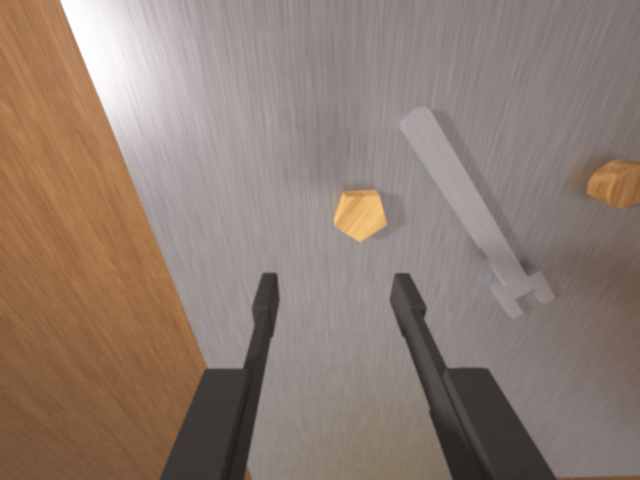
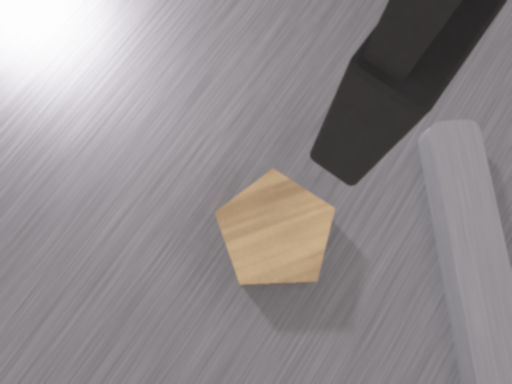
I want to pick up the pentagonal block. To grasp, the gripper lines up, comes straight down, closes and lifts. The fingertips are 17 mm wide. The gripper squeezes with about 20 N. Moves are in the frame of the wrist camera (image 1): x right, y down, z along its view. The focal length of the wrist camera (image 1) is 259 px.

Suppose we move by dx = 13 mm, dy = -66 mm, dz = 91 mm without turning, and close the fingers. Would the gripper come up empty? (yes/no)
yes
